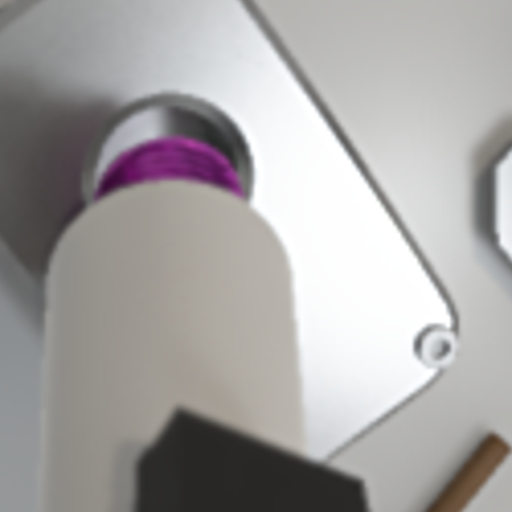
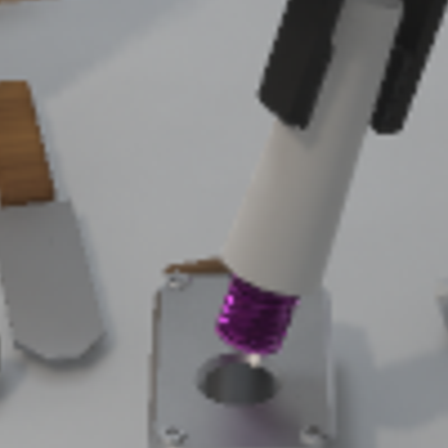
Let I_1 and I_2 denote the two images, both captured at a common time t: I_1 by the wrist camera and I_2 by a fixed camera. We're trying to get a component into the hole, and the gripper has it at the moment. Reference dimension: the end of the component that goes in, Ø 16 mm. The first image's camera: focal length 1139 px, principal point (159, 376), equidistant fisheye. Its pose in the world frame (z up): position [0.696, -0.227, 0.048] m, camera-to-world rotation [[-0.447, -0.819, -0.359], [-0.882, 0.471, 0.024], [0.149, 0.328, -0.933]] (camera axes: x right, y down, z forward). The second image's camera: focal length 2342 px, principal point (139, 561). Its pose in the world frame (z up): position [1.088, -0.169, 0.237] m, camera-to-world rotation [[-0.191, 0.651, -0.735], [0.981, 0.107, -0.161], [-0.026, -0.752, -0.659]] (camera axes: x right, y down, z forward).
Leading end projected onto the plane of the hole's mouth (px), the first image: (153, 182)
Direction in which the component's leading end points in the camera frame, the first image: [0.00, -0.61, 0.80]
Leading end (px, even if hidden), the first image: (170, 200)
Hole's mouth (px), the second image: (239, 378)
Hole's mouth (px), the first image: (170, 179)
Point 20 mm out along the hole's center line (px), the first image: (202, 212)
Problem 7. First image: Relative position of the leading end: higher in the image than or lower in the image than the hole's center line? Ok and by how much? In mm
0 mm
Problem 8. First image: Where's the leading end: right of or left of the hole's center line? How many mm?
Left, 2 mm
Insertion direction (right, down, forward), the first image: [-0.15, -0.33, 0.93]
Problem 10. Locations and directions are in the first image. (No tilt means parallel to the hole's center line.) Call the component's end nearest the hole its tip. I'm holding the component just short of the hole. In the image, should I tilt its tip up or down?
Down
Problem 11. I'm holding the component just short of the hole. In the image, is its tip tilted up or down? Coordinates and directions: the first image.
Up
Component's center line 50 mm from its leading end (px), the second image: (318, 134)
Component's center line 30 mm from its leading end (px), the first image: (172, 372)
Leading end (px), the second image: (247, 338)
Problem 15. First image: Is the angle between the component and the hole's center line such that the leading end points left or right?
Right
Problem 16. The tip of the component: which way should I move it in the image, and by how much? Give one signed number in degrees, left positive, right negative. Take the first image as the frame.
8°
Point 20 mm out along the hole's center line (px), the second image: (240, 305)
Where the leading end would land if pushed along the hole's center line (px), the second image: (247, 381)
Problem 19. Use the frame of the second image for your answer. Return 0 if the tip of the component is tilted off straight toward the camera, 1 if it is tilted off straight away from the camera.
0
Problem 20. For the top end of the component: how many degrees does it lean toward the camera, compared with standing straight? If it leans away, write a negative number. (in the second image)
-10°
